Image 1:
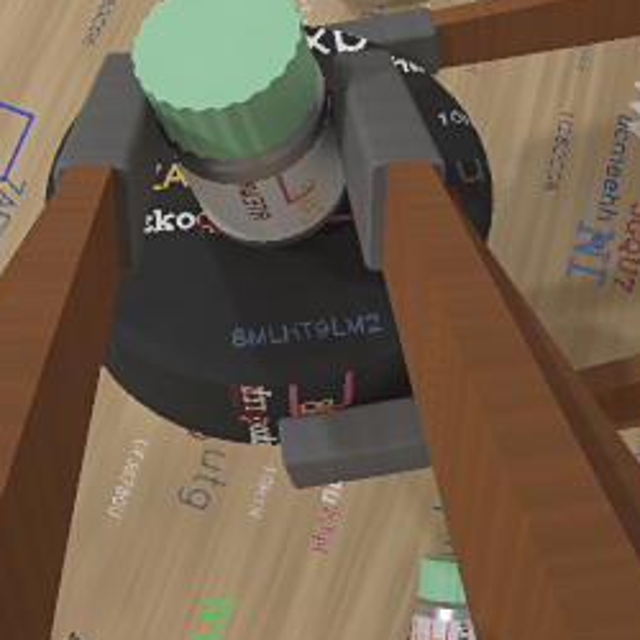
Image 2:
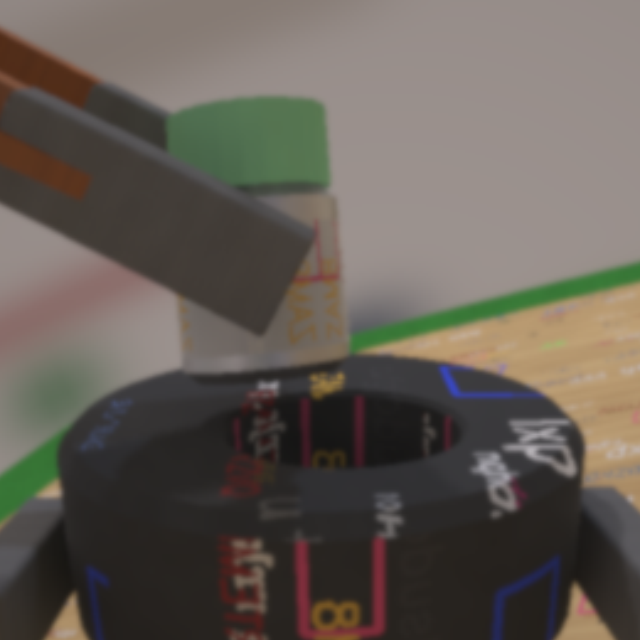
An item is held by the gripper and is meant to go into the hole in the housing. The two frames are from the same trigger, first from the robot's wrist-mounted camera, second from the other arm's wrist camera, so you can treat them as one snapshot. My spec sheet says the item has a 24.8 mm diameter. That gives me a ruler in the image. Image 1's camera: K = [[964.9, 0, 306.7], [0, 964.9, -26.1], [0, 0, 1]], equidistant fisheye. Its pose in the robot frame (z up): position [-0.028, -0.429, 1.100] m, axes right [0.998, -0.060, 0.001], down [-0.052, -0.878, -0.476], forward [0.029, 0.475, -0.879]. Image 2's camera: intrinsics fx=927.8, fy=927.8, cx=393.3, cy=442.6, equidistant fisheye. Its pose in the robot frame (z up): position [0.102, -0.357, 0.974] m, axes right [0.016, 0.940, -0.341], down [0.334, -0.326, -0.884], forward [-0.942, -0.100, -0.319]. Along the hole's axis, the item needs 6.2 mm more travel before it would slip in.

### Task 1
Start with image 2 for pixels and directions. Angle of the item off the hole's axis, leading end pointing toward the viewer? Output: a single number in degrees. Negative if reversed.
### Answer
+10

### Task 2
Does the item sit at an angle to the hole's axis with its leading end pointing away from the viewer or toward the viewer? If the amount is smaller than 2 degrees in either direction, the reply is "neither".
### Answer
toward

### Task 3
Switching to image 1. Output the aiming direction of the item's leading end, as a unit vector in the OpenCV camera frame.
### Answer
[0.18, 0.67, 0.72]

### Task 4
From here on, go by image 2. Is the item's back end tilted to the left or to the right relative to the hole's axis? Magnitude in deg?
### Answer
left, 4 degrees

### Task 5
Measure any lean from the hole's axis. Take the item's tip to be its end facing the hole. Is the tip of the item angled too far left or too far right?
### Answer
Too far right

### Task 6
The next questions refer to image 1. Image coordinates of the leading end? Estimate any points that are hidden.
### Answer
(276, 185)

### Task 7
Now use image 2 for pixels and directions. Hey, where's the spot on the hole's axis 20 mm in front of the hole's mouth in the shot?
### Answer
(342, 287)

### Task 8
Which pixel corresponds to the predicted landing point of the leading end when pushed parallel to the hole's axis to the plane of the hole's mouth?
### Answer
(269, 415)

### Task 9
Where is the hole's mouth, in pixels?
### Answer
(343, 423)

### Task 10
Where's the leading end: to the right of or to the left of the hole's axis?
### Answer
left

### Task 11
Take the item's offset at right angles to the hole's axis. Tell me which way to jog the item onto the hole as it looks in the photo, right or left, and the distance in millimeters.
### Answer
Right, 11.0 millimeters

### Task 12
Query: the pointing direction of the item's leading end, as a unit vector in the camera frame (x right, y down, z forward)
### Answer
[0.08, 0.98, 0.17]

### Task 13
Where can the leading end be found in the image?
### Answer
(268, 375)

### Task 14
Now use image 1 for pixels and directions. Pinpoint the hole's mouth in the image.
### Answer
(297, 154)

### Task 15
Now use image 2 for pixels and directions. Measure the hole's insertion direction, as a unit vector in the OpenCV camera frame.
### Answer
[-0.01, 0.94, 0.33]

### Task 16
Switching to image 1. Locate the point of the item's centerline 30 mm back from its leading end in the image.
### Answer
(231, 78)

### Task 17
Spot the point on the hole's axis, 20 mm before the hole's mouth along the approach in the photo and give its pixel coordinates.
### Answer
(293, 77)

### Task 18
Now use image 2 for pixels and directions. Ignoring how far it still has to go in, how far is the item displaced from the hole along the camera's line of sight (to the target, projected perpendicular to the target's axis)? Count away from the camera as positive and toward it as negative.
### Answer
+4.8 mm

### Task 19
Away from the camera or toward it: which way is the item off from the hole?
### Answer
away

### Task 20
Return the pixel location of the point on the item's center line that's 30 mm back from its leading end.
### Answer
(250, 173)

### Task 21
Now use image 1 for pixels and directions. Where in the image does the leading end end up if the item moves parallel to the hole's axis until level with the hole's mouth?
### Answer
(277, 207)

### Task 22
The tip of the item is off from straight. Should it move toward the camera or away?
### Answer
toward

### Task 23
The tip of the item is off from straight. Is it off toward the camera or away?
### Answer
away
